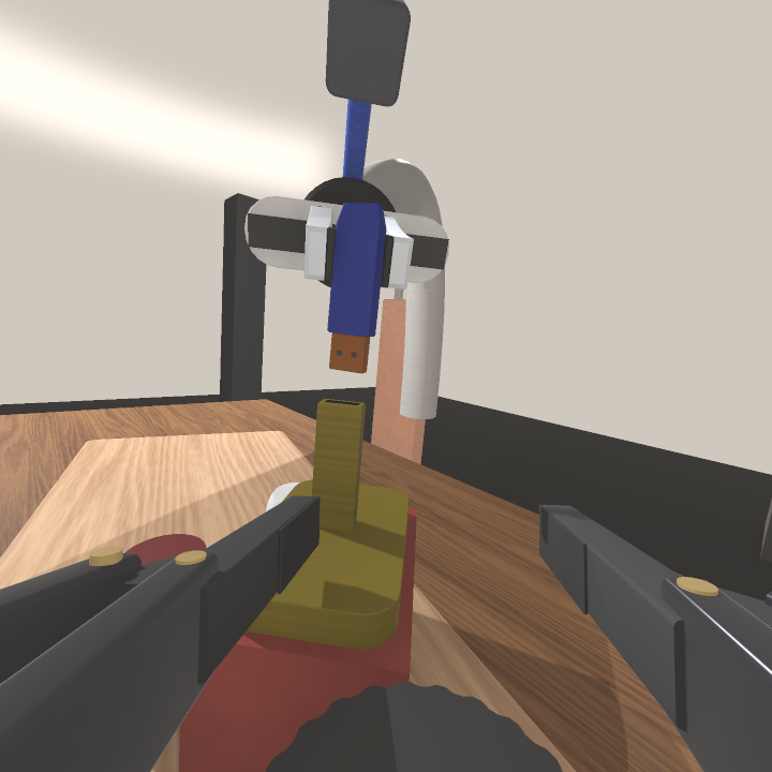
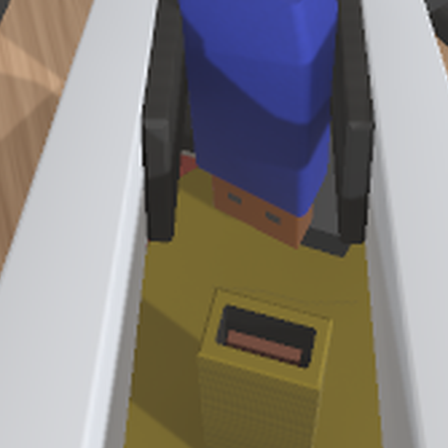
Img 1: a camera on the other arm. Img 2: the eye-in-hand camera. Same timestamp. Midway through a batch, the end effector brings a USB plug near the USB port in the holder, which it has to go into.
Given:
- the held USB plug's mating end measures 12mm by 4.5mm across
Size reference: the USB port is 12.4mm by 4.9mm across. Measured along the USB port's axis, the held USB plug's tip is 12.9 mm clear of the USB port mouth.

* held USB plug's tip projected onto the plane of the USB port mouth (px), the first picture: x=345, y=408
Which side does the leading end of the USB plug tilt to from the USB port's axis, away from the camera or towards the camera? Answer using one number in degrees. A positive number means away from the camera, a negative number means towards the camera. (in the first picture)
1
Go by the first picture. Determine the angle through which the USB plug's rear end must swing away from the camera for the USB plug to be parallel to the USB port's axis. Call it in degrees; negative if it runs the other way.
1
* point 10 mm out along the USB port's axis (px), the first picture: x=344, y=375
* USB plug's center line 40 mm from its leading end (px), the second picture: x=258, y=32
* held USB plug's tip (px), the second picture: x=262, y=213
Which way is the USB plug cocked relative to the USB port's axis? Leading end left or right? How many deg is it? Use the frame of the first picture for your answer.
left, 1°
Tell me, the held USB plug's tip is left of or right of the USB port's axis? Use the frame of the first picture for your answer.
right
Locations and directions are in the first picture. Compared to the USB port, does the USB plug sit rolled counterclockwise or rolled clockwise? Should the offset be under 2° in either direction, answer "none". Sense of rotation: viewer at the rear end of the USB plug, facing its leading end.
clockwise
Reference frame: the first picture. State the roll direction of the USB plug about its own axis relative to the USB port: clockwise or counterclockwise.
clockwise
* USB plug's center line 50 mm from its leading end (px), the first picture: x=362, y=212
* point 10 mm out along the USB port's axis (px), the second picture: x=266, y=306
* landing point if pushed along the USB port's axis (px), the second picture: x=261, y=255
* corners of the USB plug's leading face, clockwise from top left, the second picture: x=230, y=177, x=312, y=218, x=297, y=251, x=213, y=207
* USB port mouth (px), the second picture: x=265, y=335
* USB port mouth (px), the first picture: x=342, y=402
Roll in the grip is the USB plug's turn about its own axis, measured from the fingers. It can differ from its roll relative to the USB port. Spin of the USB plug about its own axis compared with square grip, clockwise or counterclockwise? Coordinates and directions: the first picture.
clockwise
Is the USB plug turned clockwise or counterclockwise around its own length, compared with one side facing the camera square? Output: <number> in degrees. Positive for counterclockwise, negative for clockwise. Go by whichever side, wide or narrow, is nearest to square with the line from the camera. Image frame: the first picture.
-24
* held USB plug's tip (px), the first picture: x=347, y=370
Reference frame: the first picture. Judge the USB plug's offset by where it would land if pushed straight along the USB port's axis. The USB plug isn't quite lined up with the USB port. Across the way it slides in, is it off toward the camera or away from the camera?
toward
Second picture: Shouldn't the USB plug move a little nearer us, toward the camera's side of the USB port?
Yes
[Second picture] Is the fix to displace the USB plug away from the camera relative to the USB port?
No
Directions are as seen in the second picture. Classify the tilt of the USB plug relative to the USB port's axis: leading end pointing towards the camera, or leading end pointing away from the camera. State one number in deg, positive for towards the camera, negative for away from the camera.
1
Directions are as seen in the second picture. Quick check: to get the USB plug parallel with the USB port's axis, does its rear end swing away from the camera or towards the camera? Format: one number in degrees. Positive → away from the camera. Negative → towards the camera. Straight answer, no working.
-1
